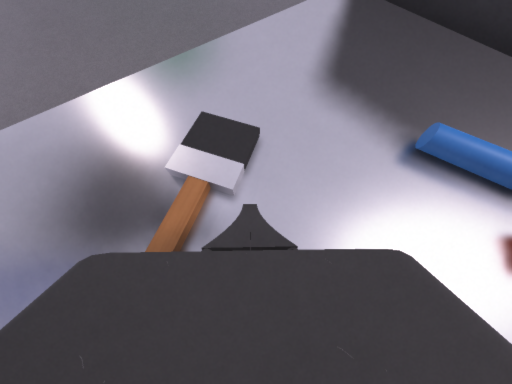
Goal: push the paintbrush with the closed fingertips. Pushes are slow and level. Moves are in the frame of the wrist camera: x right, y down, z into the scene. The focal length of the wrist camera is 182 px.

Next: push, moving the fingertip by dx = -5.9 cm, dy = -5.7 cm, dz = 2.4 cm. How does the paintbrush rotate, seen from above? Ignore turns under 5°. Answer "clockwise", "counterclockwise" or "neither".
counterclockwise

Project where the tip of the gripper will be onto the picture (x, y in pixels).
(187, 145)

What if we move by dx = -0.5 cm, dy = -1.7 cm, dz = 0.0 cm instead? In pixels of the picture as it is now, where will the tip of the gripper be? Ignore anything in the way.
(243, 187)

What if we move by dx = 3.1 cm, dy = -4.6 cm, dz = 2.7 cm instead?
(283, 157)
